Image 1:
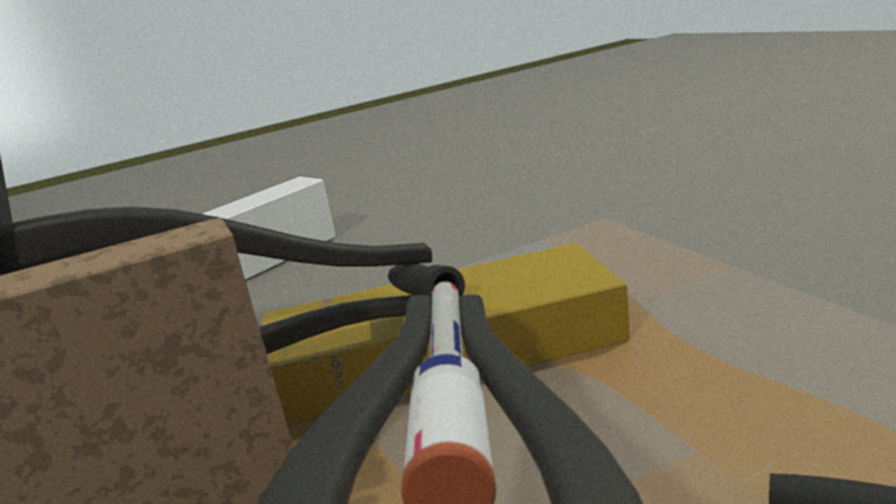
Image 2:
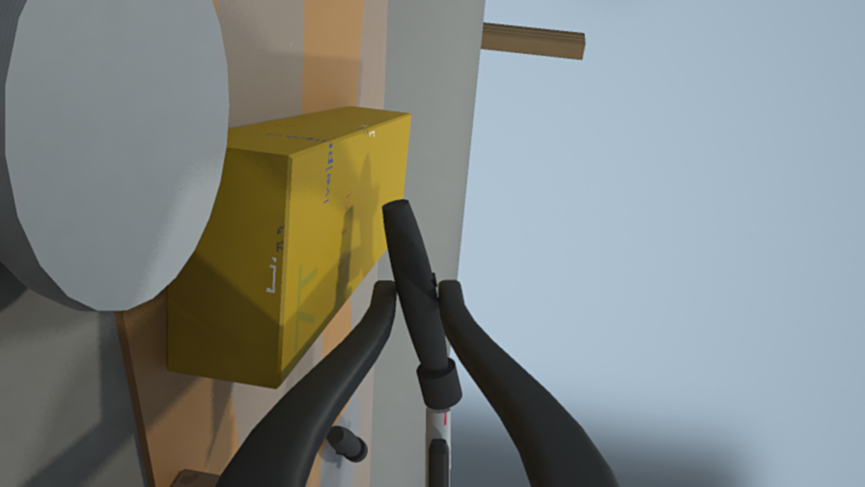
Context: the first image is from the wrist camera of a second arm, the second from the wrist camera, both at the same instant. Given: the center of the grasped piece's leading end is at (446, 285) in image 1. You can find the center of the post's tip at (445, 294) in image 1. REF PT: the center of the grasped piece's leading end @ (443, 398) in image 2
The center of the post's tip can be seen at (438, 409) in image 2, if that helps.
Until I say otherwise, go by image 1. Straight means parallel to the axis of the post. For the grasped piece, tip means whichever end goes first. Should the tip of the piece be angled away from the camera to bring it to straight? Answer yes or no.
yes
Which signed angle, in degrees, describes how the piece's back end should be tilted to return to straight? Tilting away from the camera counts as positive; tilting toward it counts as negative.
-13°
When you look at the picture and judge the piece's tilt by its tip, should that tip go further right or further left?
The tip should go further left.
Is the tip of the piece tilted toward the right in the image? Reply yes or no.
yes
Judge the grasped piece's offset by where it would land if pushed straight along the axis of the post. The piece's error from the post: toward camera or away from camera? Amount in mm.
Toward camera, 1.5 mm.
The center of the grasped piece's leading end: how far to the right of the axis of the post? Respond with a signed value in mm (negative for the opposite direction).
0.5
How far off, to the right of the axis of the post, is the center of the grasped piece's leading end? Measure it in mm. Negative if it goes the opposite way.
0.5
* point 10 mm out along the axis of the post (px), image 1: (445, 283)
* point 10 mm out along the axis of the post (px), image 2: (438, 374)
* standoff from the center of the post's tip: 3.1 mm
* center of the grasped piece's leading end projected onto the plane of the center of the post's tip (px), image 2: (443, 408)
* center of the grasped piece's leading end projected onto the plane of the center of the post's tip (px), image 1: (446, 289)
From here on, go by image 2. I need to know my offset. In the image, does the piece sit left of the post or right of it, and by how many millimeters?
Right of it, 1.5 mm
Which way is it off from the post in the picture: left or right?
Right
